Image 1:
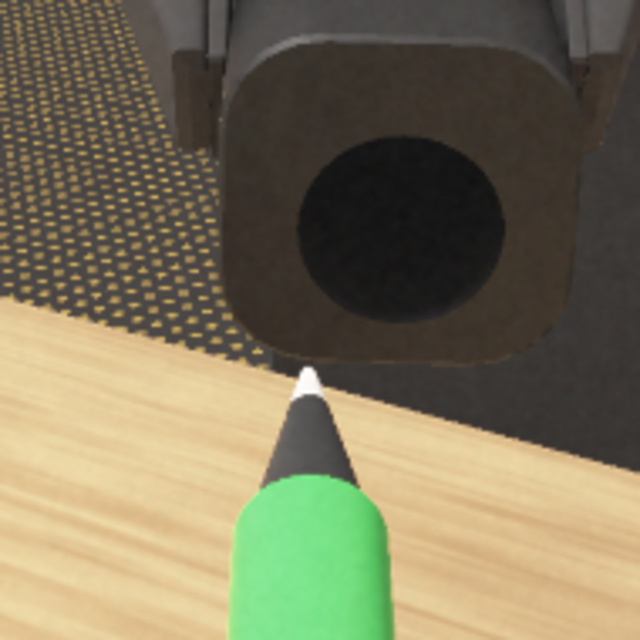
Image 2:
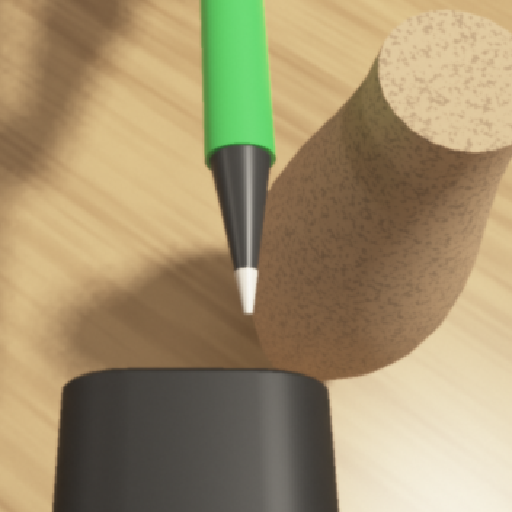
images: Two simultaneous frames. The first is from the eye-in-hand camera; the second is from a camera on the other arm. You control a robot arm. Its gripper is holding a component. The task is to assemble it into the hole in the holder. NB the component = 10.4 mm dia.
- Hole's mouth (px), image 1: (400, 231)
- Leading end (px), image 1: (308, 374)
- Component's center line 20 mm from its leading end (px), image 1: (310, 520)
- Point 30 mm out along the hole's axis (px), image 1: (415, 423)
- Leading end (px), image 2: (248, 313)
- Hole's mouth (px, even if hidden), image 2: (192, 410)
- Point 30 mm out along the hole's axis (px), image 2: (192, 181)
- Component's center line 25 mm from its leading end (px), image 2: (239, 146)
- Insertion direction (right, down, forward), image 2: [-0.01, 0.81, -0.59]
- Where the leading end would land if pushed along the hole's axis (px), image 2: (252, 422)
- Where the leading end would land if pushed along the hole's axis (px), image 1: (310, 291)
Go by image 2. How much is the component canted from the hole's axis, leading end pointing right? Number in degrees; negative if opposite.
1
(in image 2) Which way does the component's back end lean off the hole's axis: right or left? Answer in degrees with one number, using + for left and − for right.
1
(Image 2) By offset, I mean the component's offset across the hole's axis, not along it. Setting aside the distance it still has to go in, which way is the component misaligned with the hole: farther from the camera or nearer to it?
Farther
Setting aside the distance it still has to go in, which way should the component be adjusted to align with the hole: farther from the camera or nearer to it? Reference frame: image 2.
Nearer
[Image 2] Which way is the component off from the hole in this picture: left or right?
right
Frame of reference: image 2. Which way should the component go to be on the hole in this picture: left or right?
left
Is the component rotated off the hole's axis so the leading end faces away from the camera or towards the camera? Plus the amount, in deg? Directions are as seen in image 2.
0°
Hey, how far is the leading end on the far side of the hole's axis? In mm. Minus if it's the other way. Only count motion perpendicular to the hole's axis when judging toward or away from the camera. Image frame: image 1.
5.3
